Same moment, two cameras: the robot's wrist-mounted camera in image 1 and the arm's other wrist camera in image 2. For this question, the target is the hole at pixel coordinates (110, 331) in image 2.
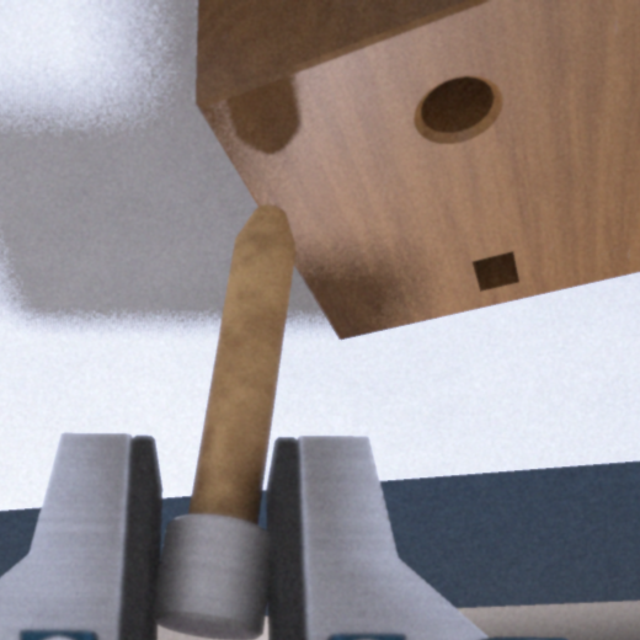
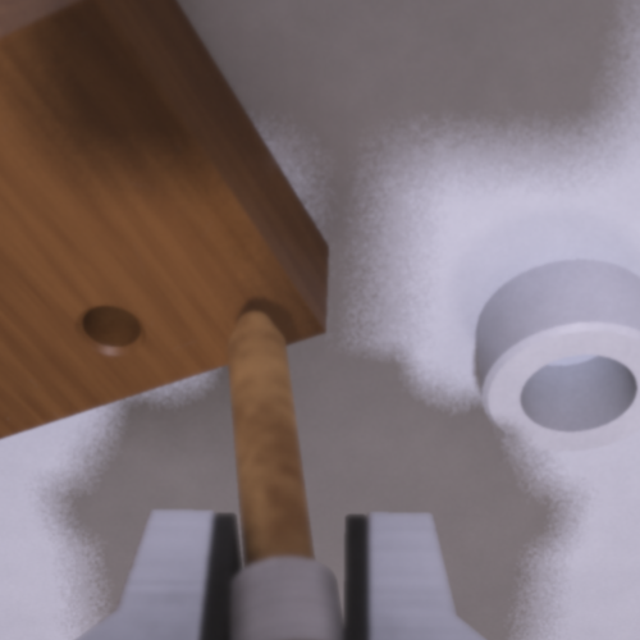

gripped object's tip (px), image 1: [270, 216]
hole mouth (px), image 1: [457, 111]
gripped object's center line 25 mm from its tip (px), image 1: [243, 386]
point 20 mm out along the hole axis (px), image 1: [476, 245]
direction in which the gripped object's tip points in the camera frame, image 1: [0.15, -0.92, 0.35]
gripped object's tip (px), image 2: [253, 323]
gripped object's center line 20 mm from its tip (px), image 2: [265, 431]
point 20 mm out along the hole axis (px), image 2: [88, 434]
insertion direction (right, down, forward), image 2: [0.01, -0.75, 0.66]
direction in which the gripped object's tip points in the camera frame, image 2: [-0.13, -0.73, 0.67]
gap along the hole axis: 8.0 mm
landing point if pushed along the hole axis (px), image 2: [257, 284]
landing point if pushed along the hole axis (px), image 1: [269, 168]

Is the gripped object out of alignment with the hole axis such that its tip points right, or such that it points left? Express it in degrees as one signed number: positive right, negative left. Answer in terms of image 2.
-7

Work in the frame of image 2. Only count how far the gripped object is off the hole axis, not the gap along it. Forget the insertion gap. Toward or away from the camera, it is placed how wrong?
Too much toward the camera

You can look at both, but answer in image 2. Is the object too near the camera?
Yes

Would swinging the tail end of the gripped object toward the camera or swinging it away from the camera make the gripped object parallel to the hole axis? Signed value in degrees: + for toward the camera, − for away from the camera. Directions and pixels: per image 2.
-3

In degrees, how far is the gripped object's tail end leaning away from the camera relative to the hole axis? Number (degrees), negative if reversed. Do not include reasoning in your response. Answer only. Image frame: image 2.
-3

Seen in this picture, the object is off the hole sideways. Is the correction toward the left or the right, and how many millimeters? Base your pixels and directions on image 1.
Toward the right, 24.0 mm

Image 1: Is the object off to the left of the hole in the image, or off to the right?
It's off to the left.
